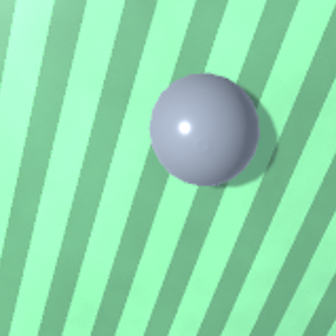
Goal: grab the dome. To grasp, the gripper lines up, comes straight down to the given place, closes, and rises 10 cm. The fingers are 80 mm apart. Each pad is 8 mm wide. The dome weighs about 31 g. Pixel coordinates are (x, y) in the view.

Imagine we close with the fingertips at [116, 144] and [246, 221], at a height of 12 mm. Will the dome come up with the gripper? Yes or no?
No
